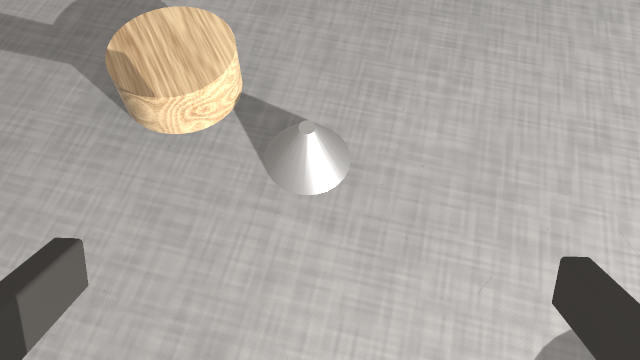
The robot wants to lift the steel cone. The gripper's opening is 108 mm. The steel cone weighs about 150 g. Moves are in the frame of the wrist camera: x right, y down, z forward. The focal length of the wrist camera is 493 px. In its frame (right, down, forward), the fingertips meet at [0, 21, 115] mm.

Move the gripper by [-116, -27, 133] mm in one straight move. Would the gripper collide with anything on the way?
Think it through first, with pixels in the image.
Path of the gripper's tip: [320, 268] to [89, 166]
Height above the table: 112 mm to 12 mm
Nothing is in the way.
Answer: No

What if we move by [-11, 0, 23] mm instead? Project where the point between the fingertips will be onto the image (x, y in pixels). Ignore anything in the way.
[281, 254]
